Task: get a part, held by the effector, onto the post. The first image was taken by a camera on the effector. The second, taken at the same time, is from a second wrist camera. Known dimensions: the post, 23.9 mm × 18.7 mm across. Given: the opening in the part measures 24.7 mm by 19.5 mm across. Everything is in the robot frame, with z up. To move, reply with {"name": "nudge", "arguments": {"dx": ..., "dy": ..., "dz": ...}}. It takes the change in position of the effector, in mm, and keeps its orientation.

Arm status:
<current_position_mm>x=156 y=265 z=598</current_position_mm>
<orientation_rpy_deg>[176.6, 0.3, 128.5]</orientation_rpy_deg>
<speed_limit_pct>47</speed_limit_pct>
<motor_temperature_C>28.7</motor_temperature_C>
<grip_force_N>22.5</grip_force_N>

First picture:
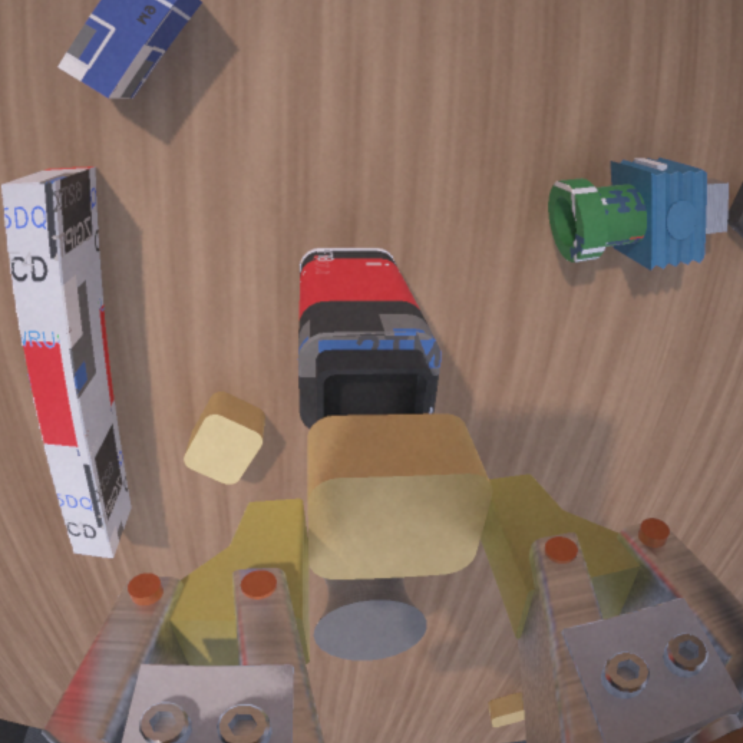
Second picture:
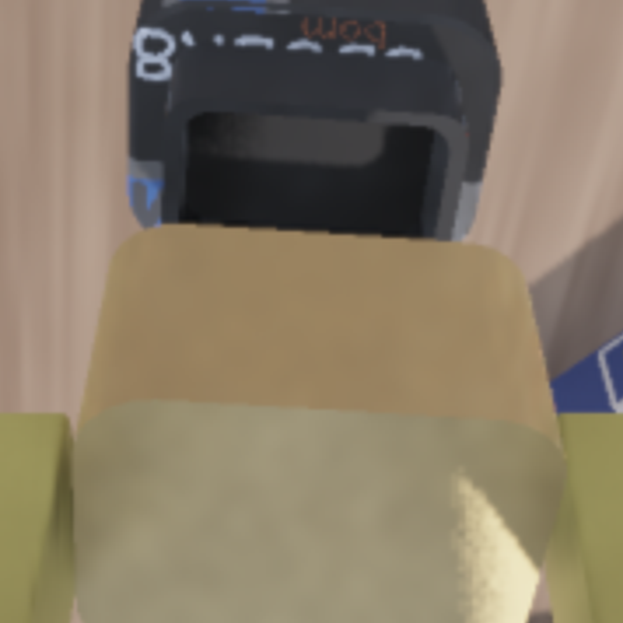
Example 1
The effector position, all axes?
x=156 y=265 z=598

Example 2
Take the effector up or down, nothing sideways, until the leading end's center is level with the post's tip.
{"name": "nudge", "arguments": {"dx": 0, "dy": 0, "dz": -19}}

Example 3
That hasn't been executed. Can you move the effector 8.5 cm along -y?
{"name": "nudge", "arguments": {"dx": 0, "dy": -85, "dz": 0}}

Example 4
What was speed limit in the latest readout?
47%
